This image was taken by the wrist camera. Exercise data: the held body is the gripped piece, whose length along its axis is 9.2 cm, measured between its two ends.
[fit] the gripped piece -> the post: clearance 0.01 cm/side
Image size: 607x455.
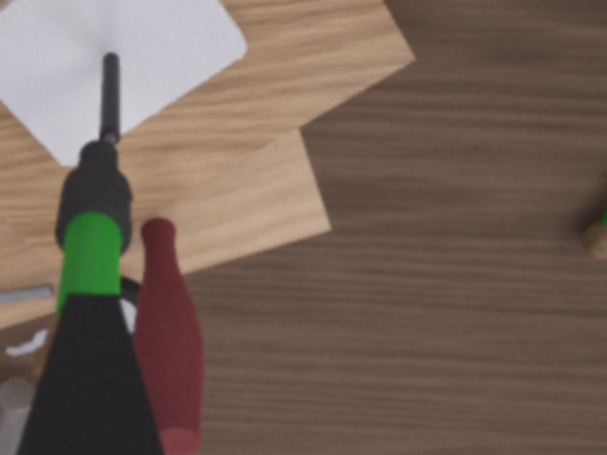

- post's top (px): (109, 138)
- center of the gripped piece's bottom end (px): (98, 156)
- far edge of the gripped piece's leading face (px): (98, 173)
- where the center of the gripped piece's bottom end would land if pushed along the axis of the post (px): (99, 141)
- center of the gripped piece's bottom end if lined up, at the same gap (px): (109, 154)
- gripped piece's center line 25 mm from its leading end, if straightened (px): (96, 202)

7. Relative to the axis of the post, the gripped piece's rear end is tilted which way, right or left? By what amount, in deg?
1° left

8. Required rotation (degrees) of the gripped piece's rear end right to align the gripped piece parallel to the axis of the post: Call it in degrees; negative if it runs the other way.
1

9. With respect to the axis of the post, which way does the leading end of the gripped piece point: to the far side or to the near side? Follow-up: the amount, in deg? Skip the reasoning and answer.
3° to the far side
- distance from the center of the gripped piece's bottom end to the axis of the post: 4 mm
